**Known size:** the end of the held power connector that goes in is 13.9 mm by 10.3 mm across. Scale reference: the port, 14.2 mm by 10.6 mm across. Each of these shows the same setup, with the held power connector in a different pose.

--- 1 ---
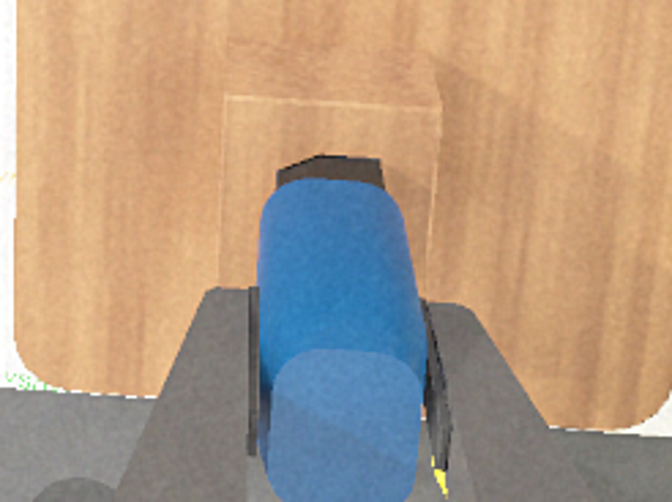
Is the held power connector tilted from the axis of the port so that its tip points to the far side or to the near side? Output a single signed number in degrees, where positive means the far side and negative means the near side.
0

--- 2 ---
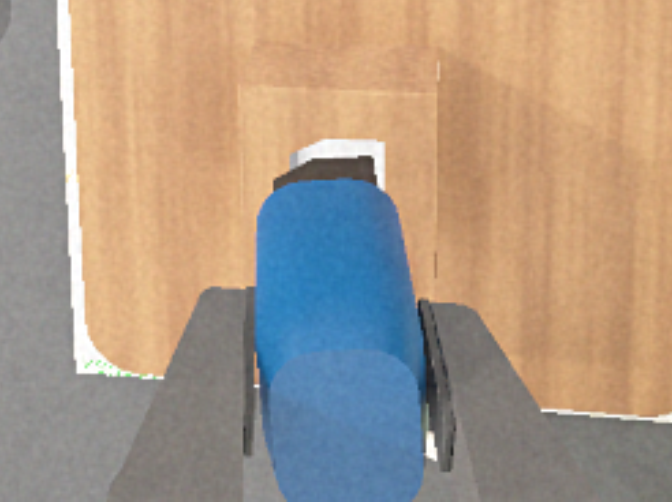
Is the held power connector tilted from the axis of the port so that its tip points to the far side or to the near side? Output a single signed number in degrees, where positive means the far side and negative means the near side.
-2

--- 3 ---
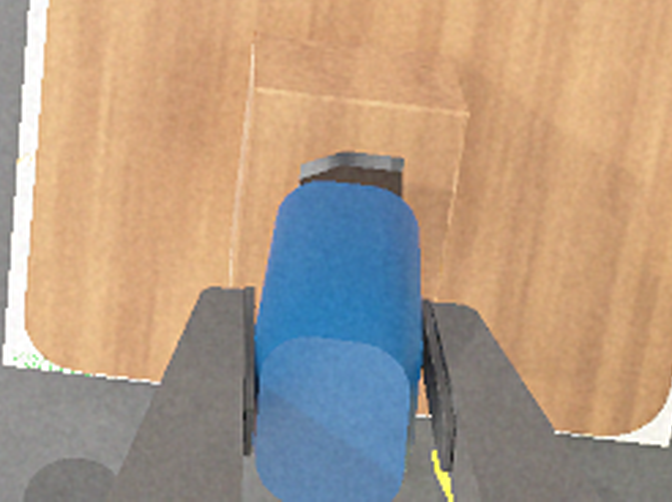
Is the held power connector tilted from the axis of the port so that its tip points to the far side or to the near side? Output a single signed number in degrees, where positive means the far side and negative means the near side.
3

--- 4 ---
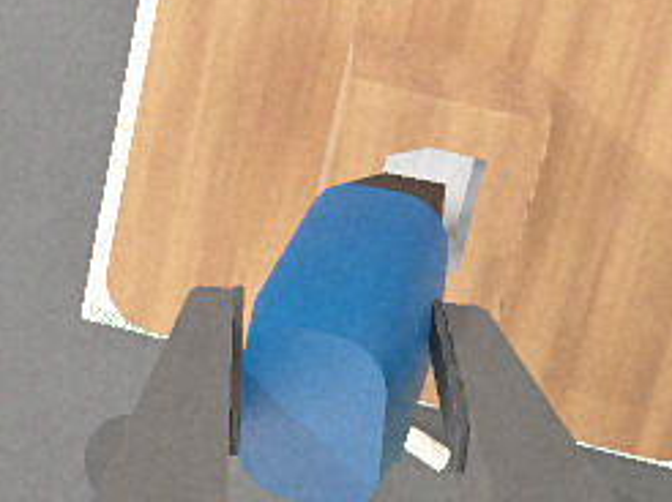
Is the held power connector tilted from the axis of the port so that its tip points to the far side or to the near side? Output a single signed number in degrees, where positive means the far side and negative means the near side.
4

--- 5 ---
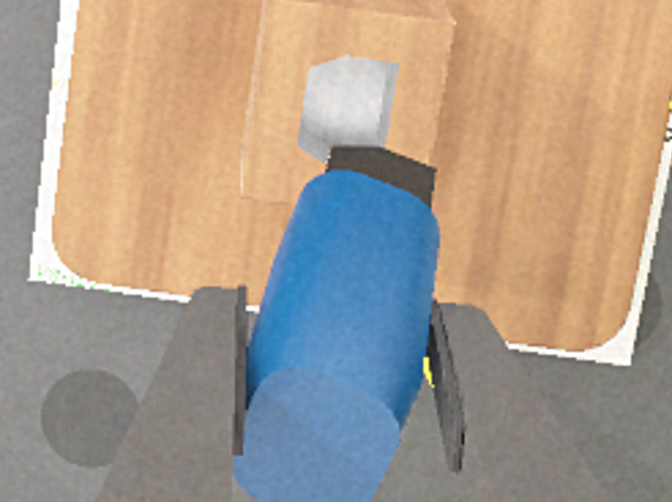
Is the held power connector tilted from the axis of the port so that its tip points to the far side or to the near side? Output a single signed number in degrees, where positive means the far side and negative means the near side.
-9

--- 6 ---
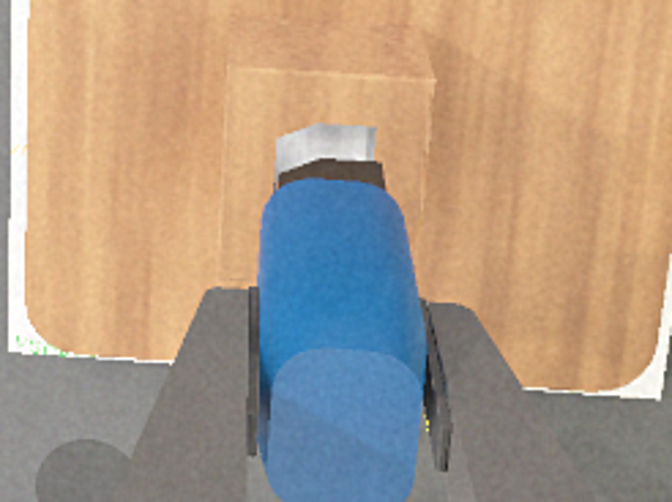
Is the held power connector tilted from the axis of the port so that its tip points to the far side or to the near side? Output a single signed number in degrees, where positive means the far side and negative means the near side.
0

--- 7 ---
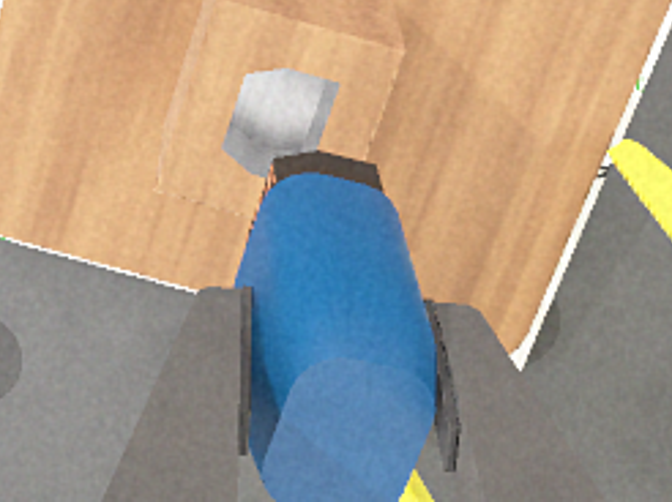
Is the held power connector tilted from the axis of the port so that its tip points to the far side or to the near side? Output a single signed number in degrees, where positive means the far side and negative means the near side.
-1

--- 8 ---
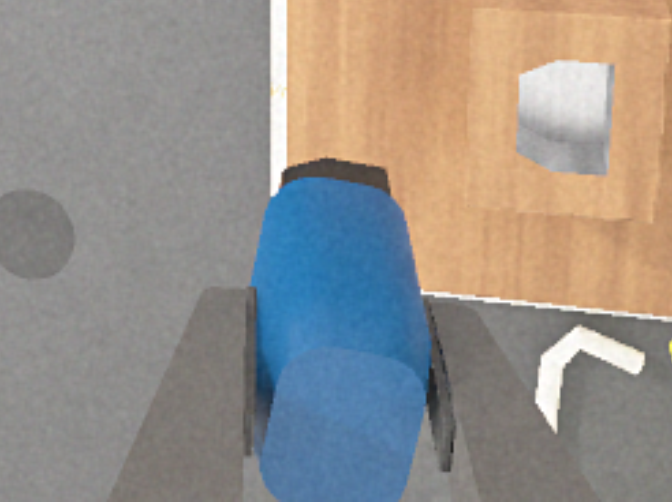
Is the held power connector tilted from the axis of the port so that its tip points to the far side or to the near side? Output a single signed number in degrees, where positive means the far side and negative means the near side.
0
